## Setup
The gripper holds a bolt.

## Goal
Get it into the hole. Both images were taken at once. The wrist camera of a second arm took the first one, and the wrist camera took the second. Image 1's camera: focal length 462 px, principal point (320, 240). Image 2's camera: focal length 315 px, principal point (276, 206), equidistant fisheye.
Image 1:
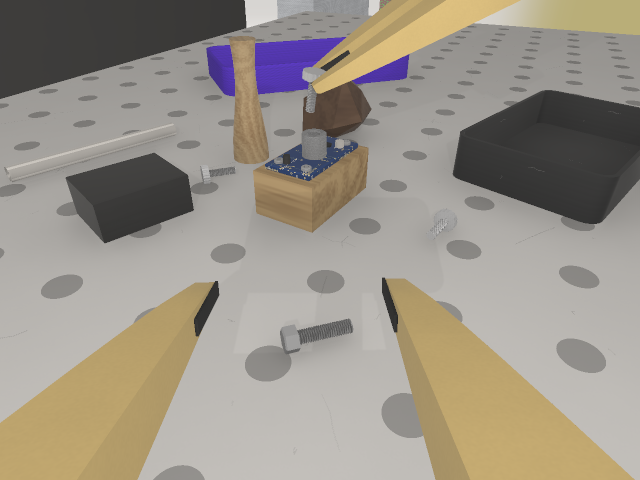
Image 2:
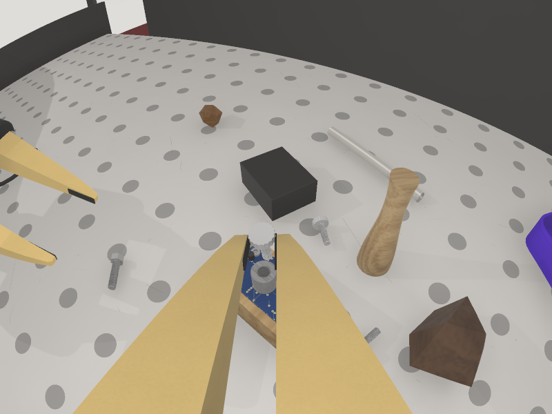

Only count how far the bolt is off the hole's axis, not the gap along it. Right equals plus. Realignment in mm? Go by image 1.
2.2 mm
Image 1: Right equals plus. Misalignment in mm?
-2.2 mm
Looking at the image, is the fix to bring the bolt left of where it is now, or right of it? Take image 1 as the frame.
The fix is to bring it right.
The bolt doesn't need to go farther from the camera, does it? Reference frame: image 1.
No, it doesn't.
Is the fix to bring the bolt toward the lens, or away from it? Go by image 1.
Toward the lens, 2.1 mm.
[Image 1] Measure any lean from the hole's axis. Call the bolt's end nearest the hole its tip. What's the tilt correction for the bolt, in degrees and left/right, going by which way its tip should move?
7° right
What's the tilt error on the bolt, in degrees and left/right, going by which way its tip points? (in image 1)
7° left
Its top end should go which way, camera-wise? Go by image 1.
Away from the camera.
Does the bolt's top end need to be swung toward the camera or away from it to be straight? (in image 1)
The top end needs to be swung away from the camera.
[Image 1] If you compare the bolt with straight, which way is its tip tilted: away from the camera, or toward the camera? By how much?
Away from the camera, 4 degrees
